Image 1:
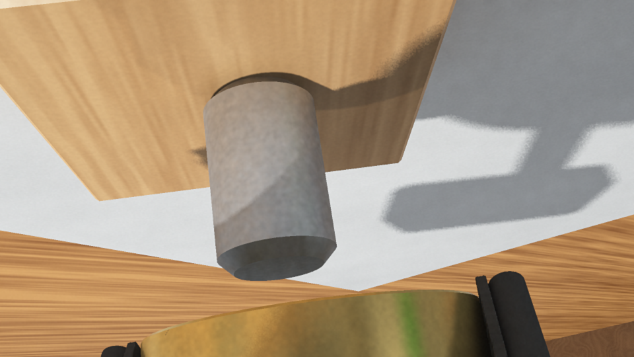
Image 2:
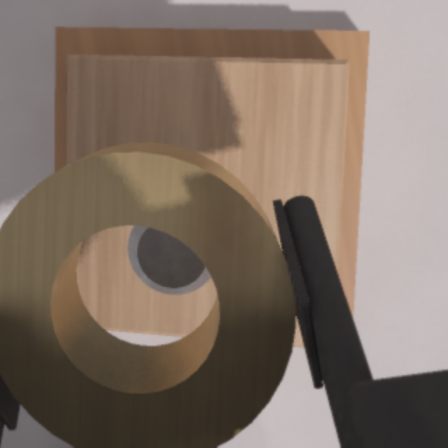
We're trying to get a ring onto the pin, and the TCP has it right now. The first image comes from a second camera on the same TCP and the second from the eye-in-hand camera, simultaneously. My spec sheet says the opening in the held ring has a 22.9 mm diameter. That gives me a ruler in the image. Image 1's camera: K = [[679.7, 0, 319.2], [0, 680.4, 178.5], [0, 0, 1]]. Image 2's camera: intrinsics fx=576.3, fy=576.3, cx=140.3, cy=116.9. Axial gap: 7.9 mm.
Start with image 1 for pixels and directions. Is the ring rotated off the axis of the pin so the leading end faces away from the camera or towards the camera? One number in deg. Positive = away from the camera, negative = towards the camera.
-2
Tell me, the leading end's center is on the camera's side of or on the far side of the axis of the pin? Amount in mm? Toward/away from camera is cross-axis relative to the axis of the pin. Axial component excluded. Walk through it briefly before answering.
Image 1: leading end at (312, 323), pin at (279, 269)
Image 2: leading end at (146, 275), pin at (172, 253)
Let g be the gap along the axis, d the offset away from image 1's camera, and s the offset to the right in image 1
s ≈ 3.3 mm
In image 1 it looks 7.4 mm out along the axis: 0.97 g + 0.24 d = 7.4
In image 2 it looks 4.3 mm out along the axis: 0.33 g - 0.91 d + 0.24 s = 4.3
Solving: g = 7.9 mm, d = -1.0 mm
Answer: camera's side, 1.0 mm
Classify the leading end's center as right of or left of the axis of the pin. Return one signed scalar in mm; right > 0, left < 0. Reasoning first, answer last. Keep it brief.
Leading end at (312, 323), pin at (279, 269)
Gap along the axis ≈ 7.9 mm
Pushed straight on, it lands at (303, 263)
Its miss has a component of 25.1 px right
Scale that way ≈ 7.57 px/mm
Offset = 25.1 / 7.57 = 3.3 mm
Answer: 3.3
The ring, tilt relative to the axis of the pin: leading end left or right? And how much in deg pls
right, 1°
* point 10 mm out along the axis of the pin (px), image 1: (289, 345)
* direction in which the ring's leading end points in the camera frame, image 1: [-0.13, -0.94, 0.32]
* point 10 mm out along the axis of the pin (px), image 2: (166, 274)
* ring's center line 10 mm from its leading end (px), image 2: (138, 297)
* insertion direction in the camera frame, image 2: [0.14, -0.09, 0.99]
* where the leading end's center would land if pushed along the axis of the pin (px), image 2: (152, 258)
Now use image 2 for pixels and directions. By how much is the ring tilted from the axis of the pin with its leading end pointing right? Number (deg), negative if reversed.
0
